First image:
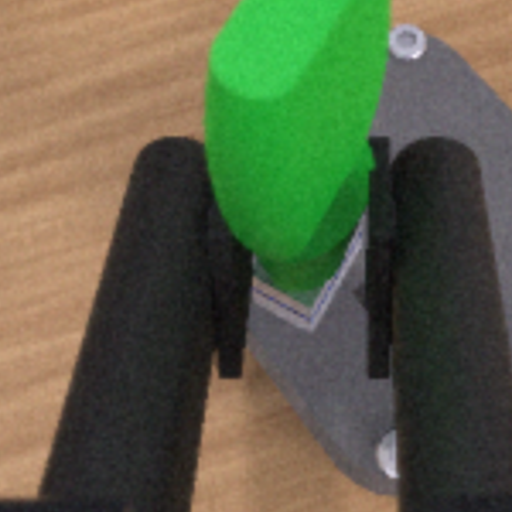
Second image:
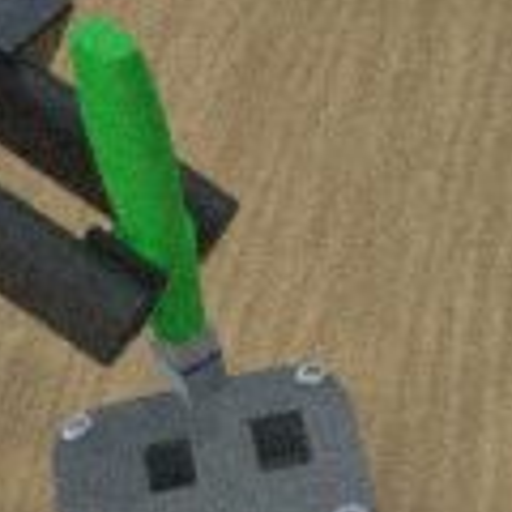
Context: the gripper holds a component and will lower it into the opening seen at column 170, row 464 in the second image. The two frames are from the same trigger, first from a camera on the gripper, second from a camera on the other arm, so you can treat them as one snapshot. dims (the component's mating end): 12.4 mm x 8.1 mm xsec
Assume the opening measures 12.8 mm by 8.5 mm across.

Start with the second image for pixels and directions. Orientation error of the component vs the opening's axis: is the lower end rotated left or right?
Right

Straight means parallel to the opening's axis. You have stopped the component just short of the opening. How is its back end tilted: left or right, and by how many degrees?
Left, 2°

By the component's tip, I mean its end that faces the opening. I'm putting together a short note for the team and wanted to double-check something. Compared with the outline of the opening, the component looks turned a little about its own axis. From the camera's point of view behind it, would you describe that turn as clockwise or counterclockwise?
Counterclockwise

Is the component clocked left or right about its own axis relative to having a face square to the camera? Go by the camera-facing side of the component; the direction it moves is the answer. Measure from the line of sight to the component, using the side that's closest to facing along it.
Right

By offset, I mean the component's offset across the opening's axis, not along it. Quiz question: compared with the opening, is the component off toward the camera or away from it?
Away from it

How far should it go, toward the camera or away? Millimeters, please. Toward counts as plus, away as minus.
+11 mm

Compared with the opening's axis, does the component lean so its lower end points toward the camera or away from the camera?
Toward

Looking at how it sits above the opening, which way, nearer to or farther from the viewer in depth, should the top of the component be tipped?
Toward the viewer

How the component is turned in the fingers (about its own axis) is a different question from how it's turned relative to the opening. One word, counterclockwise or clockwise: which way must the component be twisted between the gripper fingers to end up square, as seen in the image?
counterclockwise
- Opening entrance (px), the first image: (407,287)
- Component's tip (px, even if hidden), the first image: (308,276)
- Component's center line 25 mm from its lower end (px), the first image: (306,216)
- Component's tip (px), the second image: (194,380)
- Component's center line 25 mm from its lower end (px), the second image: (165,275)
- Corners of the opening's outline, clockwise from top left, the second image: (143,446), (188,435), (197,484), (151,494)
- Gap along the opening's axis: 9 mm
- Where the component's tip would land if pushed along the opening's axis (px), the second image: (201,414)
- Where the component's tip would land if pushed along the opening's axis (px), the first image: (308,296)
